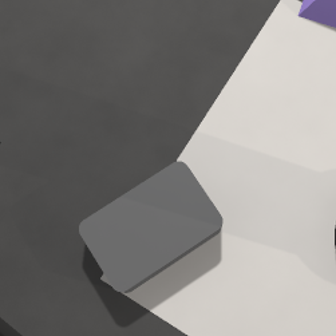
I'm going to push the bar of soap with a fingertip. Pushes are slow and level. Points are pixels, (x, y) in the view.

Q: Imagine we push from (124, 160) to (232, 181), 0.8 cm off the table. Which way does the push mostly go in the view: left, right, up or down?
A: right

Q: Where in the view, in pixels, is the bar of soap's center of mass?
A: (152, 227)

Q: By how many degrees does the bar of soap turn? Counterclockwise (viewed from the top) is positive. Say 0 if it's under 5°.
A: -24
